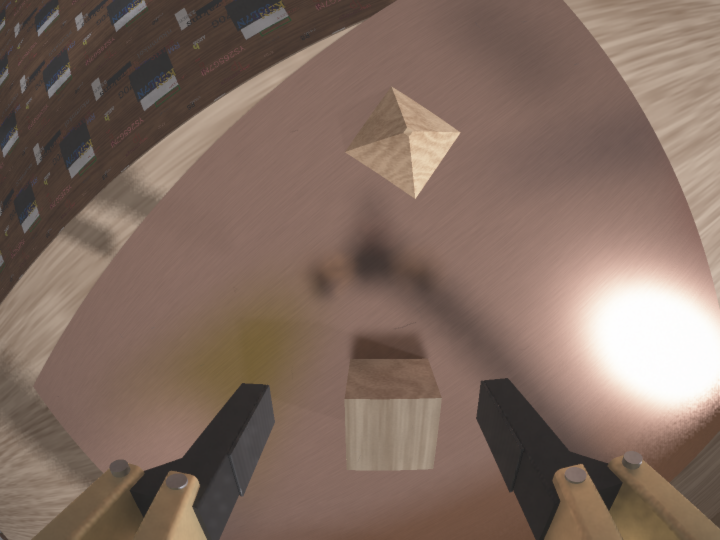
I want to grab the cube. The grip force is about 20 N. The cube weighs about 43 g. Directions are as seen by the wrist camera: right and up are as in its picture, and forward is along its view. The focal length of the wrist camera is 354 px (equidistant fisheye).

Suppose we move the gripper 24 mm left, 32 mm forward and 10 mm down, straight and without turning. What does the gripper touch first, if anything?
Nothing

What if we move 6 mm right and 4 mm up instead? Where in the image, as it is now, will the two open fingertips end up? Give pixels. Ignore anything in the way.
(289, 393) and (496, 387)

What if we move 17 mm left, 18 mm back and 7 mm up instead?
(195, 397) and (438, 403)

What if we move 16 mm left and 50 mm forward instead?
(264, 362) and (407, 362)

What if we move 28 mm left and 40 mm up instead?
(184, 276) and (389, 271)
